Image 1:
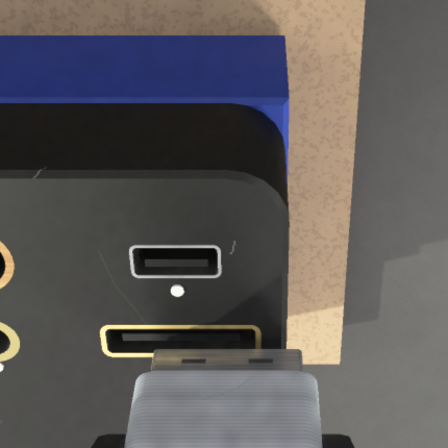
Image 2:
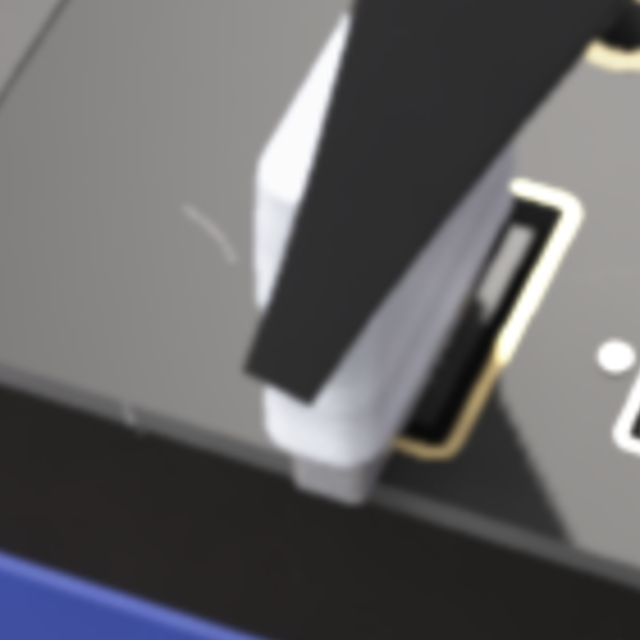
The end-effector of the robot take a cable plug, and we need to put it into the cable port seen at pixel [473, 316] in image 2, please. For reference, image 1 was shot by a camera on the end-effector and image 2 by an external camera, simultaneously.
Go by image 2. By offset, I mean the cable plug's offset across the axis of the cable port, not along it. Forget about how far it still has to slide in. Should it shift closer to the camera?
No
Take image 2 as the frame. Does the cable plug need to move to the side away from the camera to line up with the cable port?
Yes
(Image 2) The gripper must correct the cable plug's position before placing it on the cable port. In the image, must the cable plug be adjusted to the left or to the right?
To the right
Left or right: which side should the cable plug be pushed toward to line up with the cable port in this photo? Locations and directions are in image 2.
right
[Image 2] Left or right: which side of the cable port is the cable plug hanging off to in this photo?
left
